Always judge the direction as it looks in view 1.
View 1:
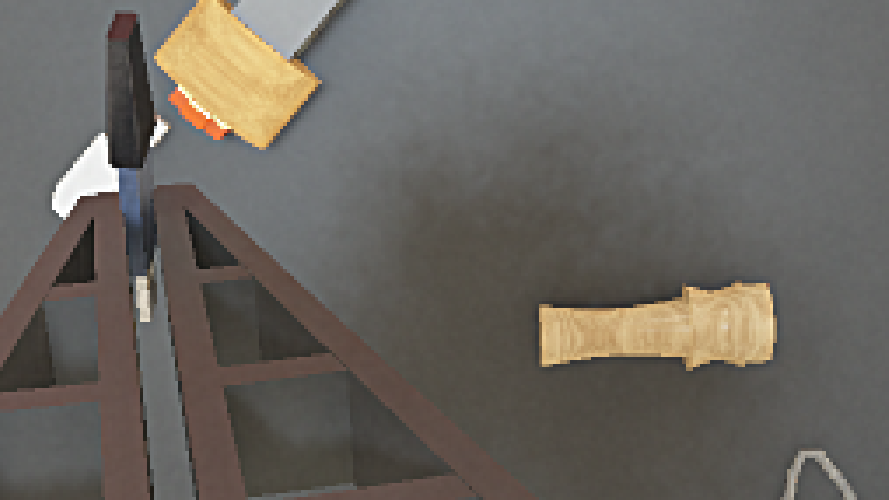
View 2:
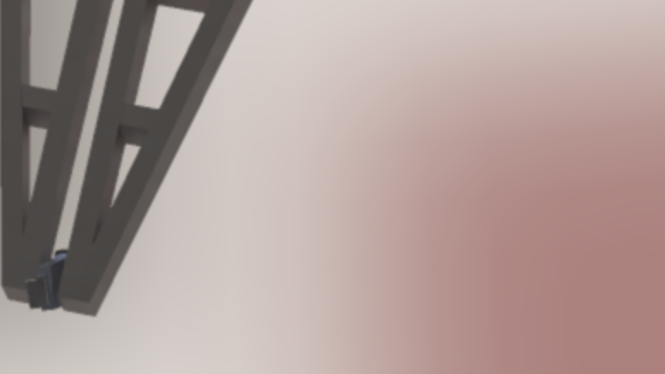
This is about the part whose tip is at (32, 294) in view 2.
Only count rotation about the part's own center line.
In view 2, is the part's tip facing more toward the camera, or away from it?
Toward
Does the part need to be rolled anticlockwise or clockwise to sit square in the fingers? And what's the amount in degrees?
17.2° anticlockwise
